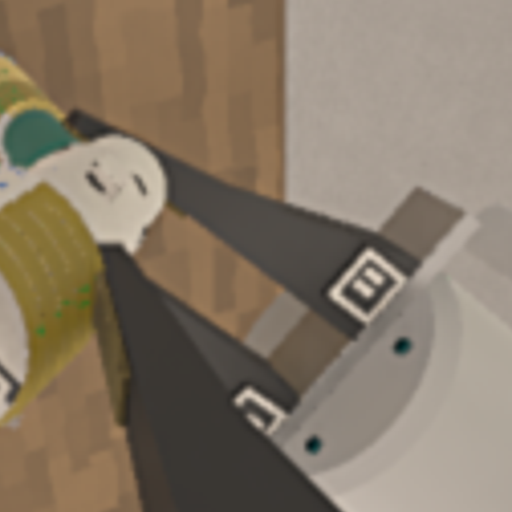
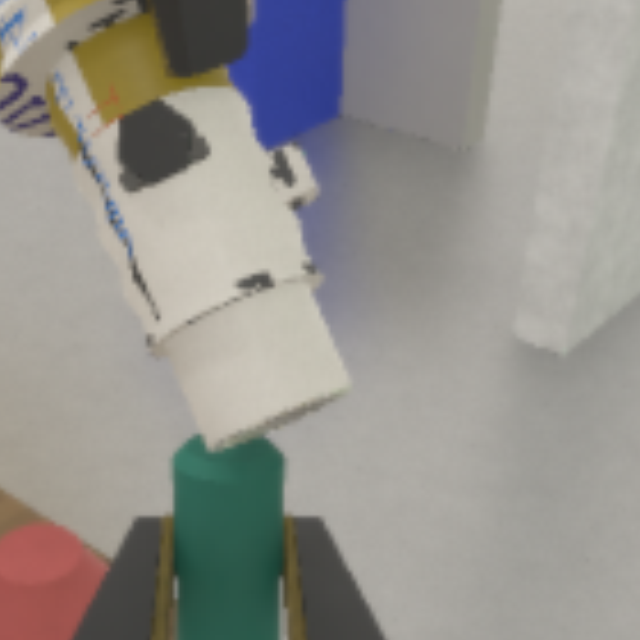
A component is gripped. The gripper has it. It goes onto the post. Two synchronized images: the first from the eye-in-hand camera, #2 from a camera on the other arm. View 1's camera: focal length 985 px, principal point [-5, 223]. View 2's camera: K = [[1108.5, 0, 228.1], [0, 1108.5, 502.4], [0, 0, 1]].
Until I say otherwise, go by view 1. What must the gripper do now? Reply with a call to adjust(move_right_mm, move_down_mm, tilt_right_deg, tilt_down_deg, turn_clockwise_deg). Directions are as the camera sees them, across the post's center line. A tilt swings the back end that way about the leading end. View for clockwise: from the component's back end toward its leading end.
adjust(-11.1, 0.5, 36, -3, 0)
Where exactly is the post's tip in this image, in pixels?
[62, 178]
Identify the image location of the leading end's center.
[118, 183]
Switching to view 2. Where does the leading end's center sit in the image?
[281, 421]
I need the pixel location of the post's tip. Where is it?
[228, 445]
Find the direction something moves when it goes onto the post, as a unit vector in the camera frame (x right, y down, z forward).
[0.00, 0.90, 0.44]
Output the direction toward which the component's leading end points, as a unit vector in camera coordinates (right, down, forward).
[0.40, 0.92, -0.03]
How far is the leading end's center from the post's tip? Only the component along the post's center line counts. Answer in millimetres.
7.2 mm
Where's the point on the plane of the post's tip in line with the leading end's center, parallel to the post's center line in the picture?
[280, 469]
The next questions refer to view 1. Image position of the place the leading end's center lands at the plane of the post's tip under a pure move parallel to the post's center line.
[111, 175]
